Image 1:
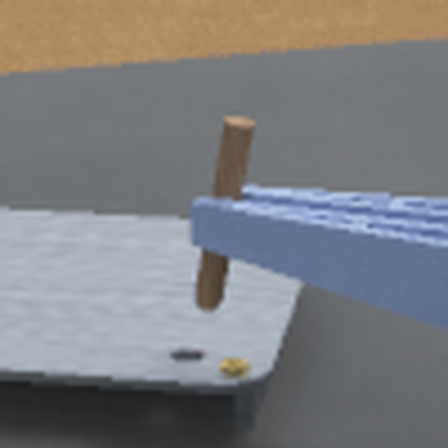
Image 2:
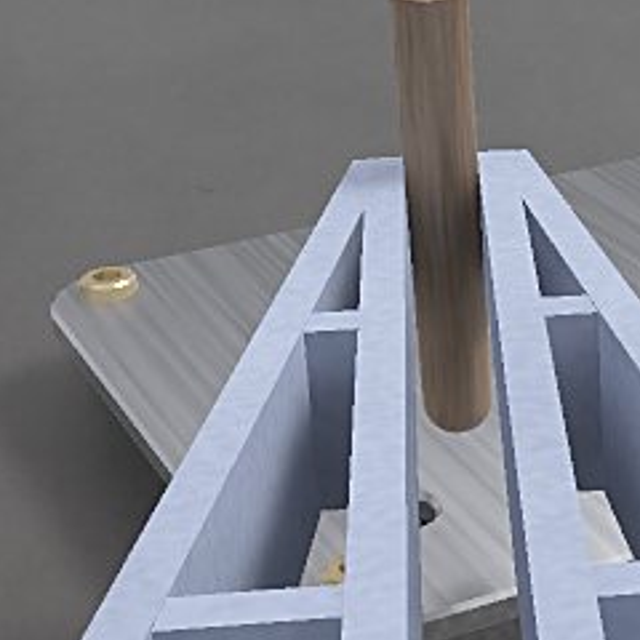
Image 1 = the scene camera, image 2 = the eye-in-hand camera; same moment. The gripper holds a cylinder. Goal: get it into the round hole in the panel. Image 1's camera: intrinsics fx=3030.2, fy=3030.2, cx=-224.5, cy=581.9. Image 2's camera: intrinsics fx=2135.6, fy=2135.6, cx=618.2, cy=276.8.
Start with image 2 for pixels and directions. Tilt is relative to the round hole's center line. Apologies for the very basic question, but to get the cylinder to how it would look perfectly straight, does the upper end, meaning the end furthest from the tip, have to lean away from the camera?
Yes
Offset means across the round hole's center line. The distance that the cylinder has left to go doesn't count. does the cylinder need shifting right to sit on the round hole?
no
